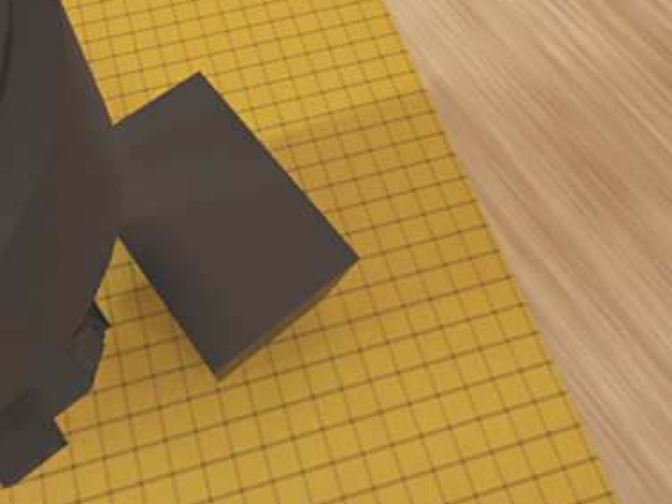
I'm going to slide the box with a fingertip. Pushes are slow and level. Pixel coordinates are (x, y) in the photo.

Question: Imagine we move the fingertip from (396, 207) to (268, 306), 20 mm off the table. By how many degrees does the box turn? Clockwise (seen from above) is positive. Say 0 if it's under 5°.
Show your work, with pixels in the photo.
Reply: In the photo, it goes mostly left.
The center of mass is at (209, 238). Projected to the push's height, it's at (211, 249).
The push's line passes below the center of mass.
Pushing left, below the center of mass, turns it clockwise.
Answer: 24
